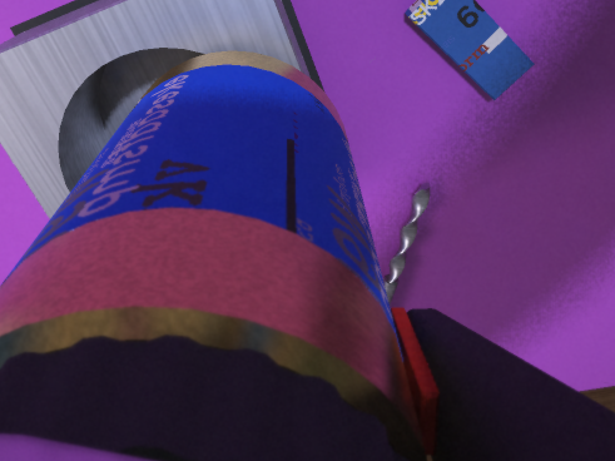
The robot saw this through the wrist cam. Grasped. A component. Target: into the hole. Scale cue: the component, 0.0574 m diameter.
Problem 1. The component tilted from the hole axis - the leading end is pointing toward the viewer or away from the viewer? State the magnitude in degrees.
Toward, 1°
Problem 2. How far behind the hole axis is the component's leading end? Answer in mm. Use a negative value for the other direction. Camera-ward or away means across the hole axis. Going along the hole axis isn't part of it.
-4.9
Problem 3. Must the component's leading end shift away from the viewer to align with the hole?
Yes
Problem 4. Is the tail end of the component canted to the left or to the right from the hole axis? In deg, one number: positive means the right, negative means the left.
-2
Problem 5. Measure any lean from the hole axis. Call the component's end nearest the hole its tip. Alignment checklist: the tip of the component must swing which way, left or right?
left
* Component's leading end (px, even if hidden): (239, 159)
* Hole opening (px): (175, 161)
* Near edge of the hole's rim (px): (195, 51)
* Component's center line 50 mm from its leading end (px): (220, 260)
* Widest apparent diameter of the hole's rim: 232 px
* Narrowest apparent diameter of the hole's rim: 207 px
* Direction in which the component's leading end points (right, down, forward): [-0.02, -0.45, 0.89]
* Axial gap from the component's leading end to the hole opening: 1.2 mm
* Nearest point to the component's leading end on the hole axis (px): (174, 163)
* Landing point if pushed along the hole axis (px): (239, 158)
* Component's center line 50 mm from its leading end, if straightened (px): (230, 260)
